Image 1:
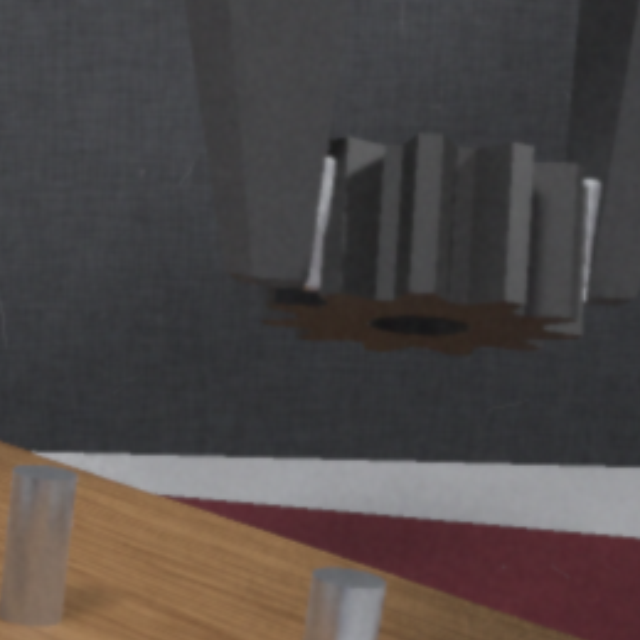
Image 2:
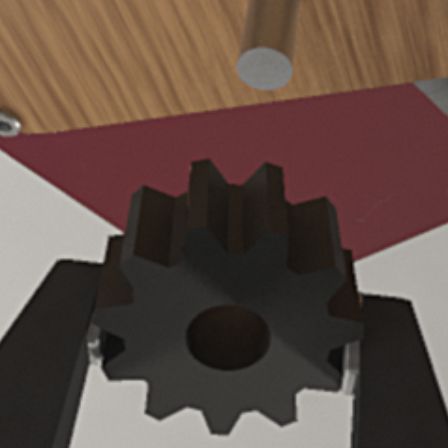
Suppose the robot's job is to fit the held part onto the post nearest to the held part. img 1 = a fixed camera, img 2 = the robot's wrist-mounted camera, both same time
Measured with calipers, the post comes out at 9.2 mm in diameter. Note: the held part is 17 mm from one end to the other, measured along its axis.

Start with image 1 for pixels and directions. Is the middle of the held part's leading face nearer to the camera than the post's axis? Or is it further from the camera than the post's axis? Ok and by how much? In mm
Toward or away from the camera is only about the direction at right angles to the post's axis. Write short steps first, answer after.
Image 1: leading end at [419, 325], post at [349, 578]
Image 2: leading end at [229, 264], post at [264, 69]
Let g be the gap along the axis, d the offset away from image 1's camera, and s the offset to the right in image 1
s ≈ 3.9 mm
In image 1 it looks 29.9 mm out along the axis: 0.97 g + 0.25 d = 29.9
In image 2 it looks 29.3 mm out along the axis: 0.68 g - 0.64 d + 0.37 s = 29.3
Solving: g = 33.0 mm, d = -8.5 mm
Answer: Nearer, 8.5 mm
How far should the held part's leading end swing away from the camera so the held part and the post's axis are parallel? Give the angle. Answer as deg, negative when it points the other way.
18
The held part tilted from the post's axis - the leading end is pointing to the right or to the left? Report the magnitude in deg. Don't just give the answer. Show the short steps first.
Leading end at [419, 325]
10 mm back along its center line: [424, 240]
If it were straight, that would be at [432, 239]
The difference has a component of 7.4 px to the left
At about 8.77 px/mm, that's 7.4 / 8.77 = 0.8 mm
Its rear end leans asin(0.8 / 10) = 5° that way, so its leading end points to the right
Answer: Right, 5°
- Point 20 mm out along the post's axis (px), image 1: [372, 419]
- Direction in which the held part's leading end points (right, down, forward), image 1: [-0.07, 0.99, -0.10]
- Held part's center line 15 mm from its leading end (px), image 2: [228, 327]
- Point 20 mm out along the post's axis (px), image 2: [250, 159]
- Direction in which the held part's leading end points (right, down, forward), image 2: [-0.01, -0.57, 0.82]
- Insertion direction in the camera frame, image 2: [0.11, -0.79, 0.61]
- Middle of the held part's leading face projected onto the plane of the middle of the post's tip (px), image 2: [253, 108]
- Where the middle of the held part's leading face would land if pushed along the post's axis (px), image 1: [378, 600]
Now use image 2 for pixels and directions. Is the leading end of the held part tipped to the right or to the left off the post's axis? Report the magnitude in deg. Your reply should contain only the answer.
Left, 5°
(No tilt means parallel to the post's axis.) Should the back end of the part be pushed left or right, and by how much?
Left, 5°
